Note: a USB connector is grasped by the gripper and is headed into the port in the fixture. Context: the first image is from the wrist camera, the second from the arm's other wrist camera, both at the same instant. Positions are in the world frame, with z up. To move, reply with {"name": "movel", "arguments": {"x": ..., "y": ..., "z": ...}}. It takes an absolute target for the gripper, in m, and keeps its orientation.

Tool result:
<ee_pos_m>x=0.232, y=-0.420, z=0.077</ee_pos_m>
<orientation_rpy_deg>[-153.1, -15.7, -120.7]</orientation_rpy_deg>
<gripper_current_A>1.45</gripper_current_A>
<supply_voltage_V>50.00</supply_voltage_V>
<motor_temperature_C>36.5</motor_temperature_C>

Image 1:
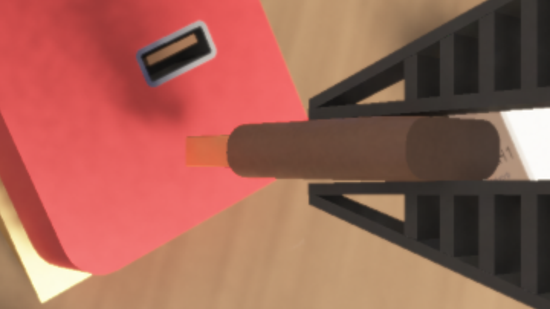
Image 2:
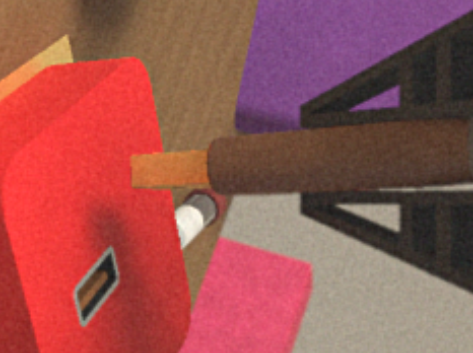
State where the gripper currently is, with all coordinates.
x=0.232, y=-0.420, z=0.077
